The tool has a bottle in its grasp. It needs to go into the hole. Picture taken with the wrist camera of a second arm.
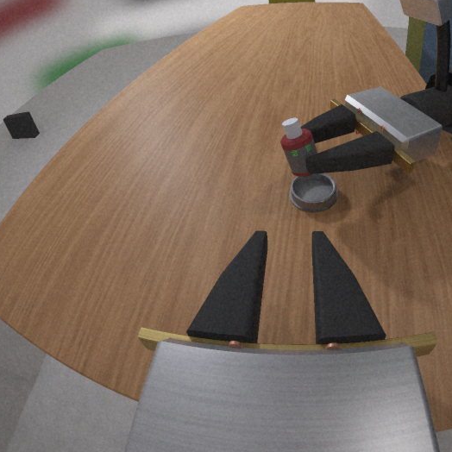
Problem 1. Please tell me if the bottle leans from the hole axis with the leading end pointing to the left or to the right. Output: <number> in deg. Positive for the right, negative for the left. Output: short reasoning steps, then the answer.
Leading end at [307, 169]
30 mm back along its center line: [296, 138]
If it were straight, that would be at [306, 140]
The difference has a component of 10.3 px to the left
At about 1.27 px/mm, that's 10.3 / 1.27 = 8.1 mm
Its top leans asin(8.1 / 30) = 16° that way, so its leading end points to the right
Answer: 16

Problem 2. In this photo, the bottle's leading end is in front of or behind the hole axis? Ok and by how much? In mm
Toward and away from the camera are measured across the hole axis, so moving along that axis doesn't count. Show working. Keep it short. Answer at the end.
Leading end at [307, 169], hole at [313, 185]
Gap along the axis ≈ 22.3 mm
Pushed straight in, it lands at [307, 188]
Its miss has a component of 2.2 px toward the viewer
Scale that way ≈ 0.78 px/mm
Offset = 2.2 / 0.78 = 2.8 mm
Answer: 2.8 mm in front

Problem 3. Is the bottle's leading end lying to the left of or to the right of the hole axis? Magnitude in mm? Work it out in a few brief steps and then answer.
Leading end at [307, 169], hole at [313, 185]
Gap along the axis ≈ 22.3 mm
Pushed straight in, it lands at [307, 188]
Its miss has a component of 5.9 px to the left
Scale that way ≈ 1.11 px/mm
Offset = 5.9 / 1.11 = 5.3 mm
Answer: 5.3 mm left

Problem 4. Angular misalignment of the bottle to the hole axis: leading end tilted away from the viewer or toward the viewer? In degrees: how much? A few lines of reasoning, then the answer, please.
Leading end at [307, 169]
30 mm back along its center line: [296, 138]
If it were straight, that would be at [306, 140]
The difference has a component of 3.5 px away from the viewer
At about 0.73 px/mm, that's 3.5 / 0.73 = 4.8 mm
Its top leans asin(4.8 / 30) = 9° that way, so its leading end points toward the viewer
Answer: 9° toward

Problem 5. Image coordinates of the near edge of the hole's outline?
[314, 200]

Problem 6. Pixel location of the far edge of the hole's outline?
[313, 172]

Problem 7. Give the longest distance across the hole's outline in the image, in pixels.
39

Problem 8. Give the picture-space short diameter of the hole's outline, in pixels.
27

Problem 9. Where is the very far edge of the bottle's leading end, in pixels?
[307, 162]

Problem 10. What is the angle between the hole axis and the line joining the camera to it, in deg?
46

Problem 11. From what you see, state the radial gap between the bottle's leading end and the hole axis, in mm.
6.0
